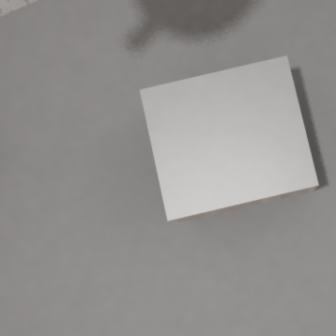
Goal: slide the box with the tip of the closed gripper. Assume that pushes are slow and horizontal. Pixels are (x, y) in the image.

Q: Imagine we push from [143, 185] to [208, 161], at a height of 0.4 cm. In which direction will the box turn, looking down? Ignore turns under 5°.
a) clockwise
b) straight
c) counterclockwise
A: b

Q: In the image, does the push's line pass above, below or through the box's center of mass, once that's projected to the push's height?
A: Through it

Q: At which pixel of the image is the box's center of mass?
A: [233, 144]
